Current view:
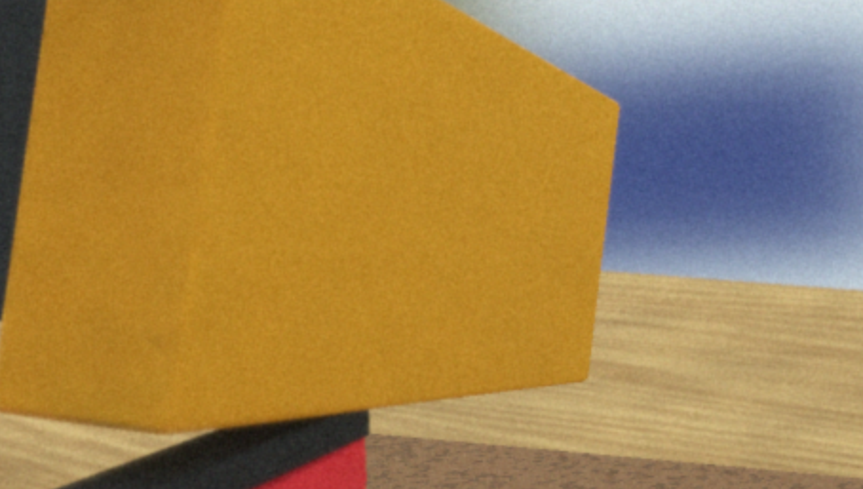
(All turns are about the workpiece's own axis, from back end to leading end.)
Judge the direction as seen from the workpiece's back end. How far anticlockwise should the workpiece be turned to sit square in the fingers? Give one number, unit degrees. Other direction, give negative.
8
